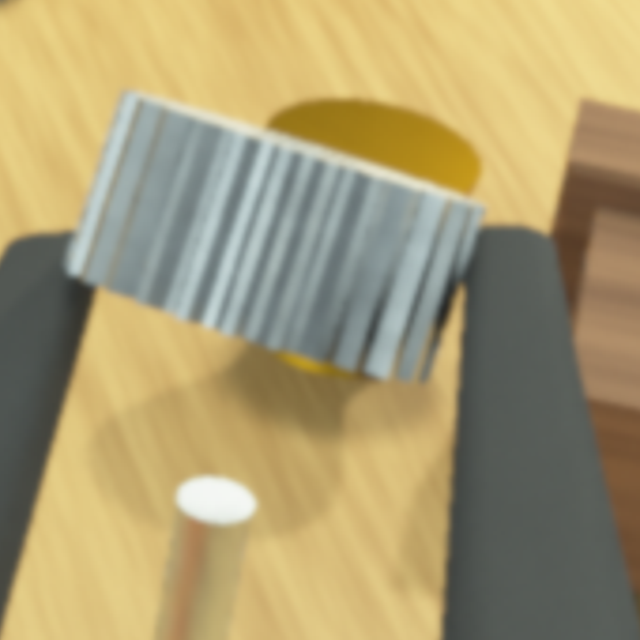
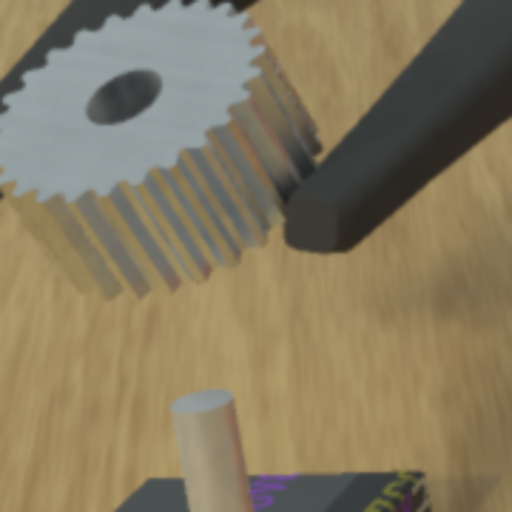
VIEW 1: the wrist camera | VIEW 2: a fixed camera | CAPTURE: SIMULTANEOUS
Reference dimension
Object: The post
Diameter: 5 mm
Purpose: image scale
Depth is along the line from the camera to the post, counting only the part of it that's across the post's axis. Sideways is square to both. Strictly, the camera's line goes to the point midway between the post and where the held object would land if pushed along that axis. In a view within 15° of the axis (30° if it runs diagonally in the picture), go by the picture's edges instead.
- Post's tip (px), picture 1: [215, 500]
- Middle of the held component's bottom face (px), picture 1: [248, 323]
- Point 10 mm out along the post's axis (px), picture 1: [239, 373]
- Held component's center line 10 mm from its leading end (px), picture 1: [298, 172]
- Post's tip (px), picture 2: [201, 401]
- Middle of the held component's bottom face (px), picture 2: [187, 196]
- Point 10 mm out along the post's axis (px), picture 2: [181, 289]
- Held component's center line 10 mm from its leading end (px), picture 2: [133, 110]
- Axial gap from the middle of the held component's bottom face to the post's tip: 16.6 mm
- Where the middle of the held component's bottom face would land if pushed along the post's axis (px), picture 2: [221, 380]
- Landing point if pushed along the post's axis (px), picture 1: [209, 540]

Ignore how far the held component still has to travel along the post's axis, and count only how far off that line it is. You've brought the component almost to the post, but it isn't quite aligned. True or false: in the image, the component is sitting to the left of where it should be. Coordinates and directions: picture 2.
False

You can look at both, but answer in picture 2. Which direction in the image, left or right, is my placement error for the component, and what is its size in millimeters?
Right, 1.8 mm

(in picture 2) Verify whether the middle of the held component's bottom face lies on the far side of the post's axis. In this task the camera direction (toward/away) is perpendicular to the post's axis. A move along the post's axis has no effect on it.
Yes

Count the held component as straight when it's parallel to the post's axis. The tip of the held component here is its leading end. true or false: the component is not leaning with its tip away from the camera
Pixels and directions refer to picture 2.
false

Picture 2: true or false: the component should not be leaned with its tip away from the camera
true

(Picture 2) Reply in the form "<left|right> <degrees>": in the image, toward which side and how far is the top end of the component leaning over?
left 17
